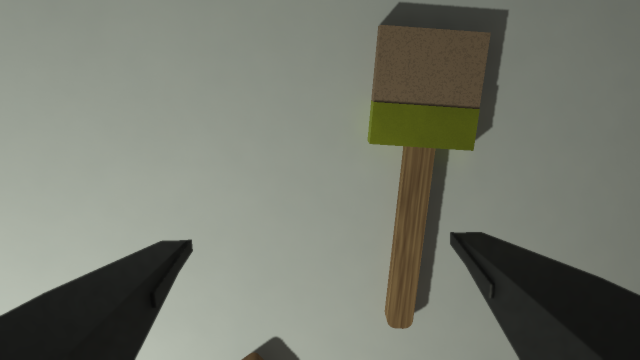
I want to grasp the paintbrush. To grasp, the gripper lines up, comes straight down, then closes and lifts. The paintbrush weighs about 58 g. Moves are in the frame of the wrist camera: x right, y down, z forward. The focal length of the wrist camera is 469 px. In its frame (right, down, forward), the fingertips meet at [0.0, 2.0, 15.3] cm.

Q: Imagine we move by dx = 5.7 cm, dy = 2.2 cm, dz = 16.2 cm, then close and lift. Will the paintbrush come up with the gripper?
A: Yes.
